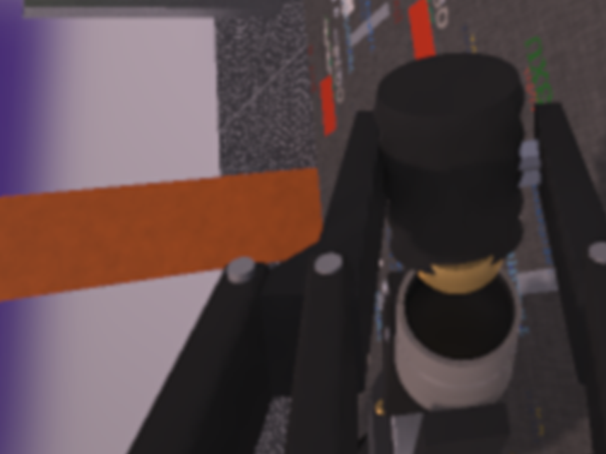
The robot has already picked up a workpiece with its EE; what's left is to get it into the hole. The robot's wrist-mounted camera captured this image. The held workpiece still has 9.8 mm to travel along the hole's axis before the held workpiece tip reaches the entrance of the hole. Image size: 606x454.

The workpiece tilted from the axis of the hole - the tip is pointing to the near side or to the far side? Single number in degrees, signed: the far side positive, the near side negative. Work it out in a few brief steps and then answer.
If it were straight, the workpiece would be seen about 36° from end-on
It's seen about 36° from end-on
Its tail end leans 36 - 36 = 0°
Final answer: 0
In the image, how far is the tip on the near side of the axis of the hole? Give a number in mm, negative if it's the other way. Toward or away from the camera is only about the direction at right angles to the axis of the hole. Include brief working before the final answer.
Tip at [457, 252], hole at [459, 304]
Gap along the axis ≈ 9.8 mm
Pushed straight in, it lands at [455, 276]
Its miss has a component of 27.0 px to the far side
Scale that way ≈ 3.57 px/mm
Offset = 27.0 / 3.57 = 7.6 mm
Final answer: -7.6
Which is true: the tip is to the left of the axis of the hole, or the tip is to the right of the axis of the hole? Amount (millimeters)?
Left, 1.8 mm
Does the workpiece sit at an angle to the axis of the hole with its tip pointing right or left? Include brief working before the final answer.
Tip at [457, 252]
50 mm back along its center line: [450, 111]
If it were straight, that would be at [471, 110]
The difference has a component of 21.4 px left
At about 4.47 px/mm, that's 21.4 / 4.47 = 4.8 mm
Its tail end leans asin(4.8 / 50) = 6° that way, so its tip points right
Final answer: Right
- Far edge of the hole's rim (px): [464, 258]
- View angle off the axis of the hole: 33 degrees
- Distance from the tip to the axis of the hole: 7.8 mm
